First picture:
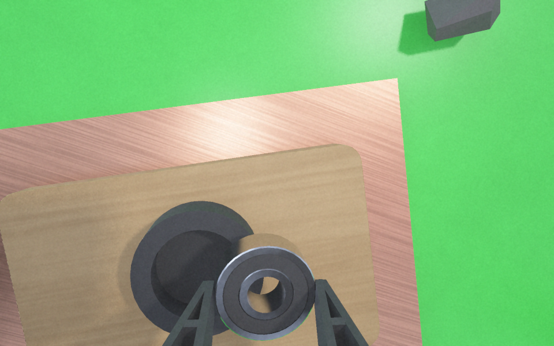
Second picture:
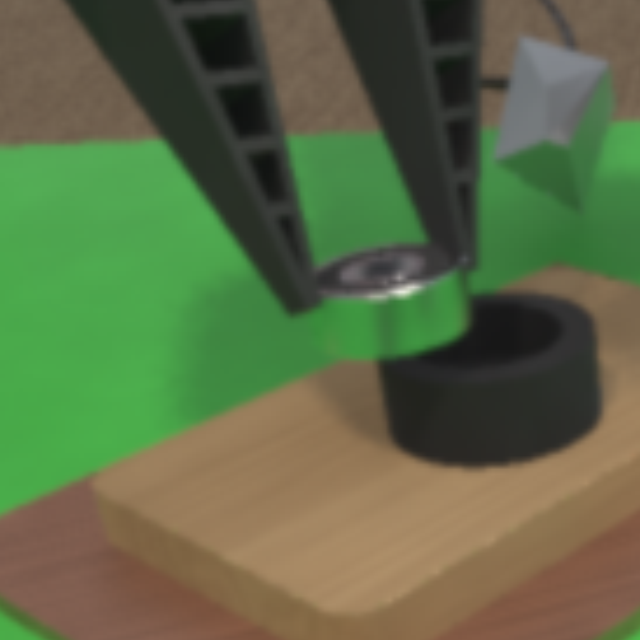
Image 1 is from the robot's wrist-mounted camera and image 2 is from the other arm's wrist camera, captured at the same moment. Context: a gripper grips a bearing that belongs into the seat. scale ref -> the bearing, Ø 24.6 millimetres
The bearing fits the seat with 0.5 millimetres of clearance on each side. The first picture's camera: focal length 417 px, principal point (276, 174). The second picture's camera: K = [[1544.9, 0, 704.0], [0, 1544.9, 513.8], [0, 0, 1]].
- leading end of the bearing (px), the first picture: (261, 277)
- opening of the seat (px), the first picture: (198, 275)
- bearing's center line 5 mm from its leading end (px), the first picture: (264, 286)
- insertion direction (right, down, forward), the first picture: [-0.13, -0.11, 0.98]
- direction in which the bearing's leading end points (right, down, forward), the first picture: [-0.14, -0.19, 0.97]
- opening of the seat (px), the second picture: (485, 334)
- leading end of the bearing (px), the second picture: (395, 327)
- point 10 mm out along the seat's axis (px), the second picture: (478, 277)
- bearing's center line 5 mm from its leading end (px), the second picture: (389, 297)
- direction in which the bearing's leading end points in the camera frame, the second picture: [0.11, 0.88, 0.47]
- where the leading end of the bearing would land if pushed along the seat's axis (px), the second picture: (402, 370)
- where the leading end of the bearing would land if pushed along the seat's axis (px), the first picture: (259, 268)
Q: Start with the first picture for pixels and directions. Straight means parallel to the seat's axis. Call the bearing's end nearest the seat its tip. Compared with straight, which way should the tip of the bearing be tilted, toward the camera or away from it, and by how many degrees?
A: Away from the camera, 4.3°
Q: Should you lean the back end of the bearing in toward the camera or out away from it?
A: toward
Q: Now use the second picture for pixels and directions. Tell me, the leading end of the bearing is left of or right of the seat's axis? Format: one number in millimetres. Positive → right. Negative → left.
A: -13.8
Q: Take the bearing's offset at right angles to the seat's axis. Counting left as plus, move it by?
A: -13.8 mm
